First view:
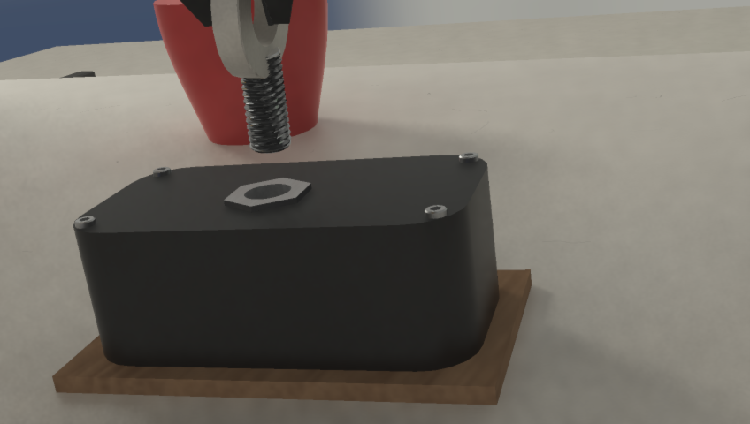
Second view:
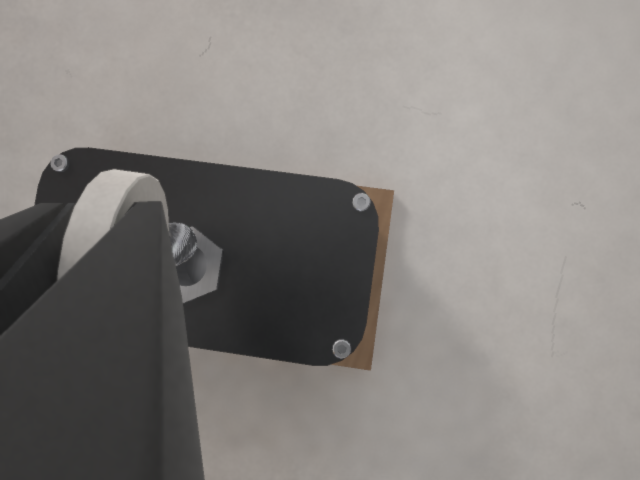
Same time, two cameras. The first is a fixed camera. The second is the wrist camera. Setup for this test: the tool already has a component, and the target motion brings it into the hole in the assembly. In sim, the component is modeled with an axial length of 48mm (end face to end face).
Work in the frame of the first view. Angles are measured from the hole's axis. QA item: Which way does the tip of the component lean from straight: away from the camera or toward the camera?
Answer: The tip leans 10° away from the camera.
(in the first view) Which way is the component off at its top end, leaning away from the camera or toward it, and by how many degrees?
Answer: Toward the camera, 10°
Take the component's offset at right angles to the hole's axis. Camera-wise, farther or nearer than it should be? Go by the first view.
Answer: Farther
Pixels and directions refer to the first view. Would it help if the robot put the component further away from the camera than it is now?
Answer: No
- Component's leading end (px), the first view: [270, 145]
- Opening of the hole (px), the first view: [267, 191]
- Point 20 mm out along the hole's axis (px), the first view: [253, 107]
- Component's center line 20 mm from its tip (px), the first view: [260, 64]
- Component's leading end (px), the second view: [177, 242]
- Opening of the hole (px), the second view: [186, 265]
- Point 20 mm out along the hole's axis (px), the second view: [155, 263]
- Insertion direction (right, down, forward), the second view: [0.05, 0.08, 1.00]
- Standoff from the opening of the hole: 9.6 mm
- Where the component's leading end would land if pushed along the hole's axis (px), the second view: [190, 245]
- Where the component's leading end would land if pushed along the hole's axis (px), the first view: [277, 184]
